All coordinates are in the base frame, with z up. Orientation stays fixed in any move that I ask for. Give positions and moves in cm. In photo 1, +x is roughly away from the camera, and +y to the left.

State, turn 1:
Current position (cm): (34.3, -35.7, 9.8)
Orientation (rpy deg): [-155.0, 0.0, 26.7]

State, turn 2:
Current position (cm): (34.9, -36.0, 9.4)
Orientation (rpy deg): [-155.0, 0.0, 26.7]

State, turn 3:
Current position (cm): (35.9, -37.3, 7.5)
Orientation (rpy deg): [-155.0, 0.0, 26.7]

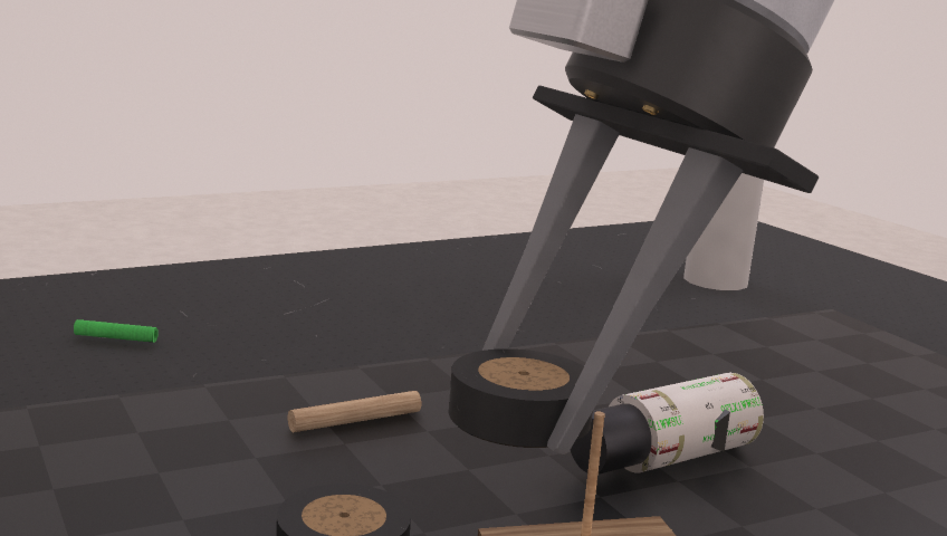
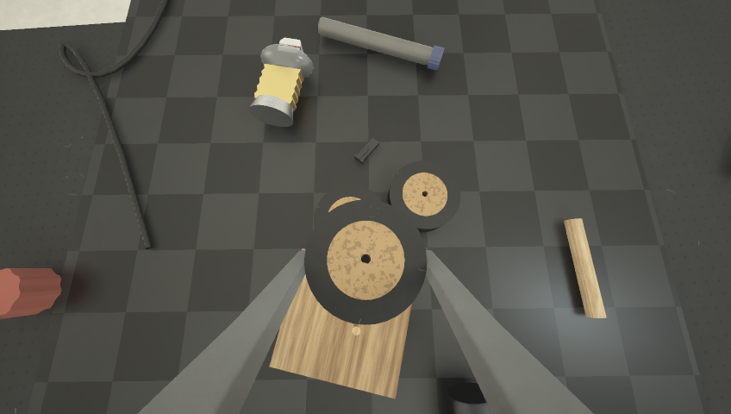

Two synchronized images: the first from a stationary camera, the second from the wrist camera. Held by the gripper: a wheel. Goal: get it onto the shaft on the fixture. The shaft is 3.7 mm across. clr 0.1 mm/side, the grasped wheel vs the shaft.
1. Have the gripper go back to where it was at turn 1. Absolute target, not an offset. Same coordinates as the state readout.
(34.3, -35.7, 9.8)
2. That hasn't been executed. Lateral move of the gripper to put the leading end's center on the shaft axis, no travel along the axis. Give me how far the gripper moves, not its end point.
(1.0, -3.0, 0.0)
